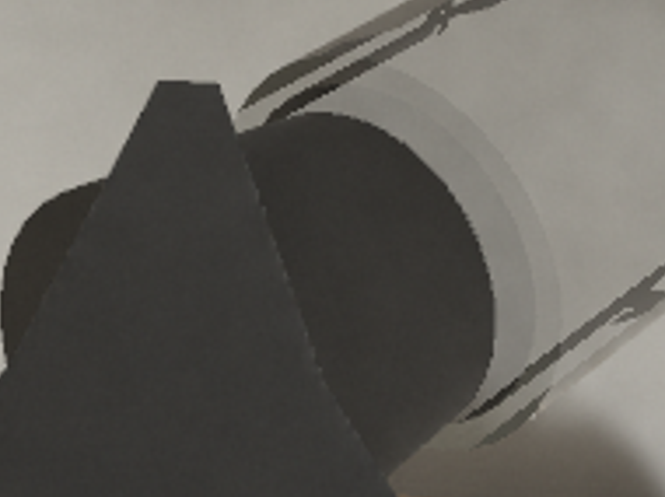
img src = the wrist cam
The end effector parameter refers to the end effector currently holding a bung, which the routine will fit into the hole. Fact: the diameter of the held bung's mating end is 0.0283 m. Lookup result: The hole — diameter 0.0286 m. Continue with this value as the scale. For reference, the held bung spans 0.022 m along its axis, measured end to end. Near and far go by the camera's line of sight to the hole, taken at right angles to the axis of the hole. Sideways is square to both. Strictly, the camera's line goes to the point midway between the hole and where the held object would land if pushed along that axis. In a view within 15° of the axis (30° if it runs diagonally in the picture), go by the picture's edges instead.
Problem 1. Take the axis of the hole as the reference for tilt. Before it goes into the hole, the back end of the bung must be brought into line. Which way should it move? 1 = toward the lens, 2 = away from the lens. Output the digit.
2
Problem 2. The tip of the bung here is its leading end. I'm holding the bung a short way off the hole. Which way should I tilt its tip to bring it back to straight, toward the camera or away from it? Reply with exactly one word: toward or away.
toward
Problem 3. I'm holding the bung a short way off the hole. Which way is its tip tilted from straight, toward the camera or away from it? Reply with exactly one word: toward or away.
away
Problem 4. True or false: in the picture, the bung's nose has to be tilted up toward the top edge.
True
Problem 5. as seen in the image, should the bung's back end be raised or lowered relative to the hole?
it should be lowered.
